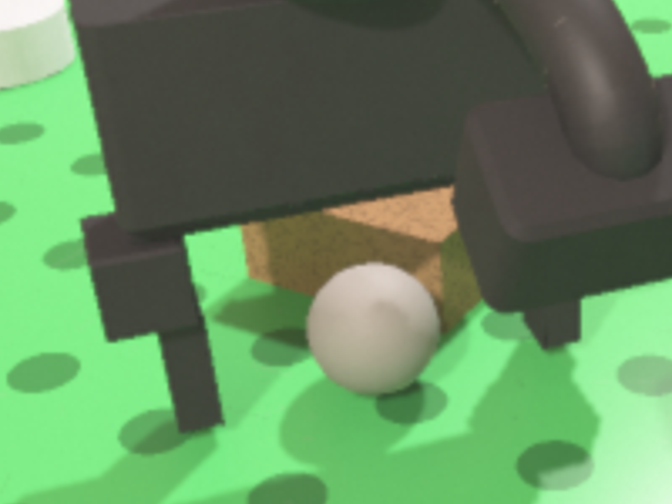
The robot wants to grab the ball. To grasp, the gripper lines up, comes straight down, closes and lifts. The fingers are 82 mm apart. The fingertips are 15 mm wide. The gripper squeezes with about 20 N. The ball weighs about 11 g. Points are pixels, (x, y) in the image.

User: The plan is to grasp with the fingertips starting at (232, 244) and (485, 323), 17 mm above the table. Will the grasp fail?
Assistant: Yes.
